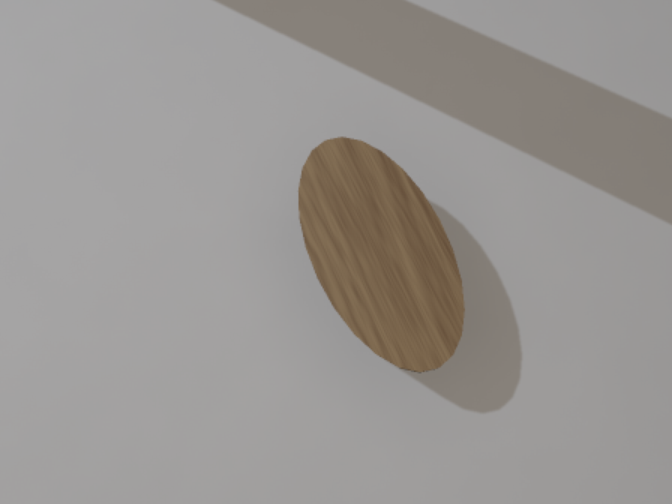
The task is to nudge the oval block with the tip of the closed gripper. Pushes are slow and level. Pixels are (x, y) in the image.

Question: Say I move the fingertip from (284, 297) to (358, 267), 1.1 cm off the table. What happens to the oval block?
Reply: It slides along with almost no turn.
